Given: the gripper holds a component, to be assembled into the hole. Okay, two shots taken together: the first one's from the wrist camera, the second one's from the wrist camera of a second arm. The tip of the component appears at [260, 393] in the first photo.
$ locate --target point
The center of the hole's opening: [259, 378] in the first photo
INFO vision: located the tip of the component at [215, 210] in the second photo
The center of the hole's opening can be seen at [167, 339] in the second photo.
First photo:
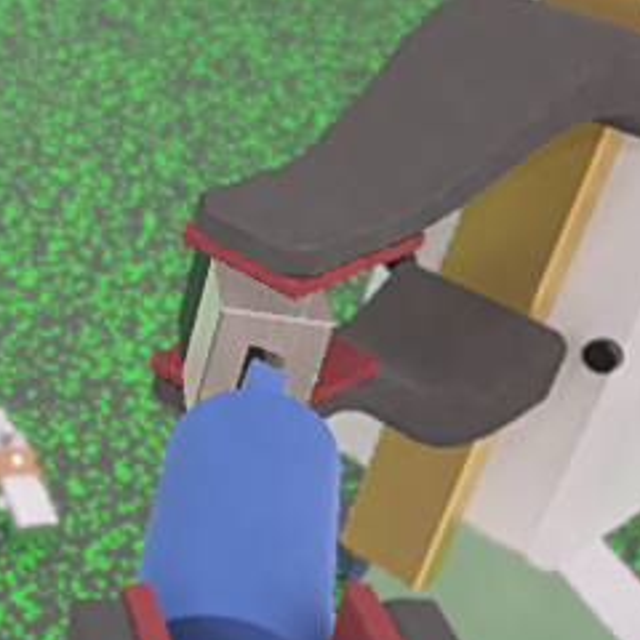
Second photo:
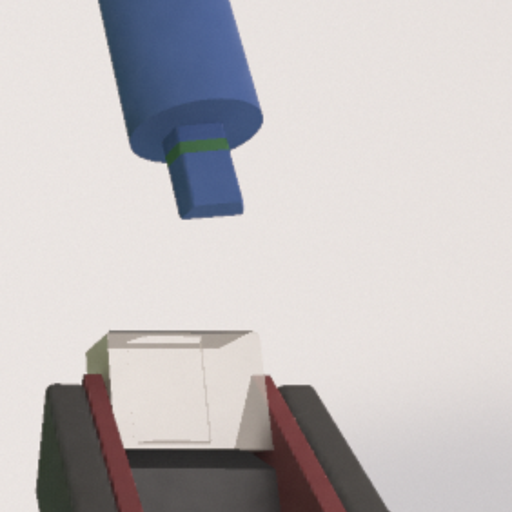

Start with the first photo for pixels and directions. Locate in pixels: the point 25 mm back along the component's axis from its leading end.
[234, 576]

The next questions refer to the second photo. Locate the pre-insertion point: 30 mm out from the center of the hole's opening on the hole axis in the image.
[144, 79]

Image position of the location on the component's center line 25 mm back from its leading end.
[170, 34]

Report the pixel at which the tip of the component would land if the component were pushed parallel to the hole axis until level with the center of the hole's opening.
[230, 345]

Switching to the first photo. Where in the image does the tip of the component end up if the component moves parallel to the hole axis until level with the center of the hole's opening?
[244, 310]

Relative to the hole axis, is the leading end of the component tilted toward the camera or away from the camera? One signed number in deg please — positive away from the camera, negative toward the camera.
0

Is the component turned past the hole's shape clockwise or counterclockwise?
clockwise

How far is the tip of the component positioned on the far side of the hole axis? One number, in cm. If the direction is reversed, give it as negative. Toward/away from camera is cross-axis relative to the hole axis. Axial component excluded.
-0.83

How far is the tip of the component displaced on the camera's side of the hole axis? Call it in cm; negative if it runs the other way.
0.83

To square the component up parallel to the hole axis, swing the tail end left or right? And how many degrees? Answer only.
Right, 10°

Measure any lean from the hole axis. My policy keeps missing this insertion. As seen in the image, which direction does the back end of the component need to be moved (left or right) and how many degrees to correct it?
Right, 10 degrees

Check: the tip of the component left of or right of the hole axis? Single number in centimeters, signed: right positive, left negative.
-0.01

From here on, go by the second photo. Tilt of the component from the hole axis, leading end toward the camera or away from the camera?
Toward

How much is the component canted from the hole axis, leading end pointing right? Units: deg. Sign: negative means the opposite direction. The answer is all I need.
7
